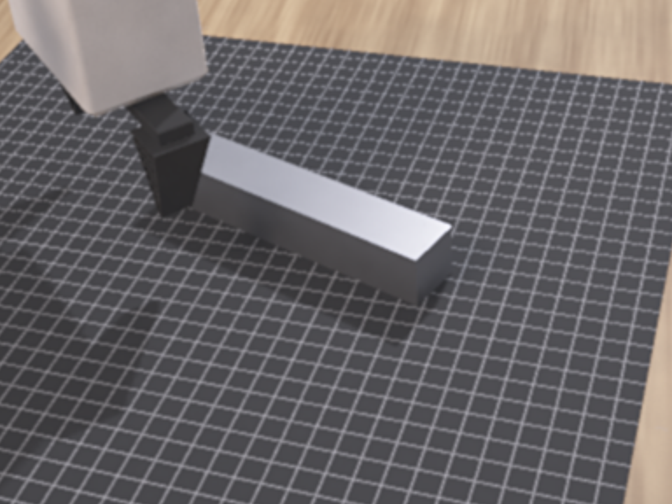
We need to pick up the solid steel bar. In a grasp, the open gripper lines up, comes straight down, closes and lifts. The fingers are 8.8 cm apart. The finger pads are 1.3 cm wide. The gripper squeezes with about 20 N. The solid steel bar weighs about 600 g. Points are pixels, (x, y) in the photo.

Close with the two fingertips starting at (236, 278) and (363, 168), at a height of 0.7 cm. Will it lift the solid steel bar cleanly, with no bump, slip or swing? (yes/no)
yes
